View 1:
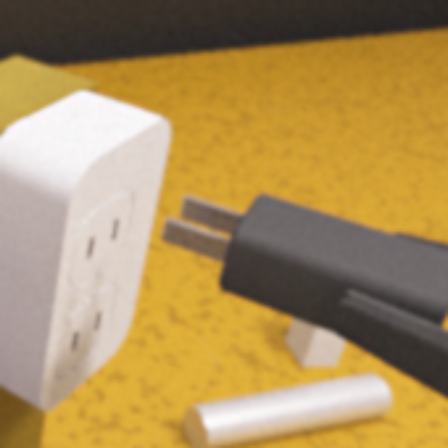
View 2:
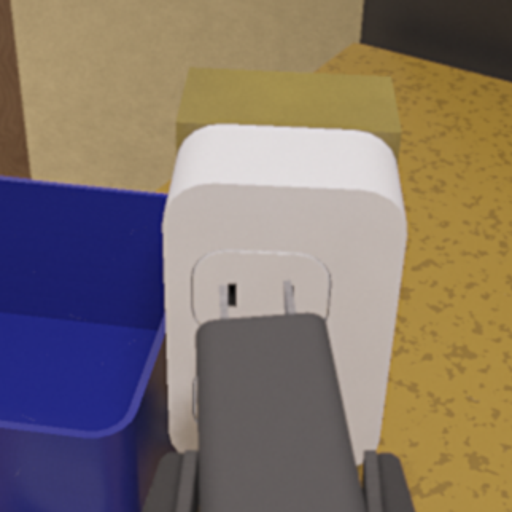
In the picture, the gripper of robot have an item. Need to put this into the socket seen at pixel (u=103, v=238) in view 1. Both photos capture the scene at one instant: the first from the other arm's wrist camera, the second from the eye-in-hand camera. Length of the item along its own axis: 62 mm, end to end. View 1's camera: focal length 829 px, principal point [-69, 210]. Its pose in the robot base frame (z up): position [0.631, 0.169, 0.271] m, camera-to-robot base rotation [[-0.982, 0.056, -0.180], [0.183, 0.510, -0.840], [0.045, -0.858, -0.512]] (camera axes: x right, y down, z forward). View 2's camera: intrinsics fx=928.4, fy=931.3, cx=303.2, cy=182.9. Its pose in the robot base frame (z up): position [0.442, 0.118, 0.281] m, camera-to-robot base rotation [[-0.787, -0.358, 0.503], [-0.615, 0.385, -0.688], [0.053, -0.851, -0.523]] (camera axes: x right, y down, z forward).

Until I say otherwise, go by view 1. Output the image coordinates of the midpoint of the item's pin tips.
[173, 217]
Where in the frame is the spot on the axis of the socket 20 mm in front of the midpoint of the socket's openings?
[169, 268]
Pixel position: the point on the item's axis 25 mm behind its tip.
[273, 252]
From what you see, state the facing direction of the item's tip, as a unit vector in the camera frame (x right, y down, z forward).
[-0.82, -0.33, 0.47]
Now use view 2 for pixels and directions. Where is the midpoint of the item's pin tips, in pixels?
[255, 294]
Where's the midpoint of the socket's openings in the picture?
[260, 296]
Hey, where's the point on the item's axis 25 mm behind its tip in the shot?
[265, 384]
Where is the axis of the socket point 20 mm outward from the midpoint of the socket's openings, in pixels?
[257, 357]
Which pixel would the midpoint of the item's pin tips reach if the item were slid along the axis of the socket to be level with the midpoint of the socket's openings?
[258, 240]
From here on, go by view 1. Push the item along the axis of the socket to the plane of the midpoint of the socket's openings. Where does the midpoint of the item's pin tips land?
[110, 191]
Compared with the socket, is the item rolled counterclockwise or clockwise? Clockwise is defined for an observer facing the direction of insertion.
counterclockwise
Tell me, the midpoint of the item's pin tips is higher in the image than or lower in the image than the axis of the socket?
higher
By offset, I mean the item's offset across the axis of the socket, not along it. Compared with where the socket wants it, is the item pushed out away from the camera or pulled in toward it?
Pulled in
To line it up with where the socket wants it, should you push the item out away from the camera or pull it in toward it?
Push out
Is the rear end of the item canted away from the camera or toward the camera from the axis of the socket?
away
